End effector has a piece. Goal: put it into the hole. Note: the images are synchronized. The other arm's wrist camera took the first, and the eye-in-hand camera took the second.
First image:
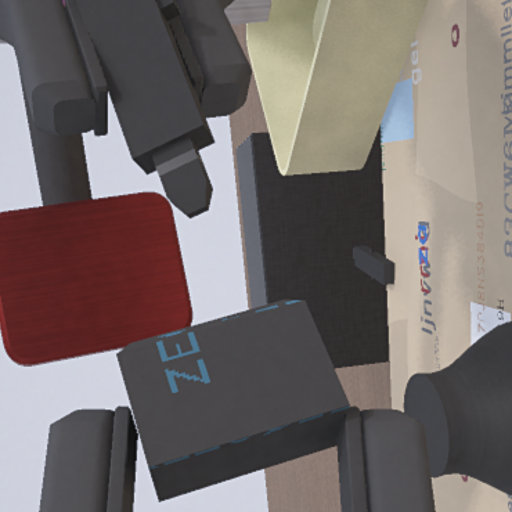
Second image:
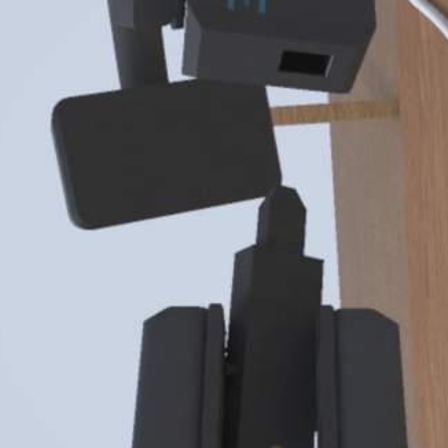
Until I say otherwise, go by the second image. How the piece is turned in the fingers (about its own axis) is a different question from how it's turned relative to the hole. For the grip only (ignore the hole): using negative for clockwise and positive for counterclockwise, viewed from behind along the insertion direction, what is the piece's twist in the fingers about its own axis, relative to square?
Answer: -29°
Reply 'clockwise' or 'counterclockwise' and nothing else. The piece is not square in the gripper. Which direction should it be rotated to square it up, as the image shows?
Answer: counterclockwise
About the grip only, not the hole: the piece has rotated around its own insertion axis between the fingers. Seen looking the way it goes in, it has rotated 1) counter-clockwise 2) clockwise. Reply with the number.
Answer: 2
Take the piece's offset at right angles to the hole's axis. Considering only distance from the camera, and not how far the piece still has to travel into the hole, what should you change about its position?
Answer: Move it closer to the camera
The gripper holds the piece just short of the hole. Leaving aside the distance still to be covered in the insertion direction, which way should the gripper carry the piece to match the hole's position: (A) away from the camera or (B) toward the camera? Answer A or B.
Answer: B
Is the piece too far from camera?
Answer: Yes
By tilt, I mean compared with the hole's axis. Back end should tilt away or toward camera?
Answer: toward
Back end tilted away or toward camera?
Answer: away
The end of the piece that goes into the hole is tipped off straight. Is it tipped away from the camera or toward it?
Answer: toward
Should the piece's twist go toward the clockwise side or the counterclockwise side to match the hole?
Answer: counterclockwise
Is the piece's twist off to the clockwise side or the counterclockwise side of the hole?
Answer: clockwise
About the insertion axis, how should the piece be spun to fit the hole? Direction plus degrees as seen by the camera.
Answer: CCW 20°
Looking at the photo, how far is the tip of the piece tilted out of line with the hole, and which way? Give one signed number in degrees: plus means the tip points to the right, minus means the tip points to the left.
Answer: 4°
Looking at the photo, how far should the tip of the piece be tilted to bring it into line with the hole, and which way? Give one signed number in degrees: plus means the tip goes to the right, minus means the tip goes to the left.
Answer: -4°
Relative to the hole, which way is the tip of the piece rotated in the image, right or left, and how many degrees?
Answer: Right, 4 degrees
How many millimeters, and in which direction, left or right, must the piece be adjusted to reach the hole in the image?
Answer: 3 mm, right
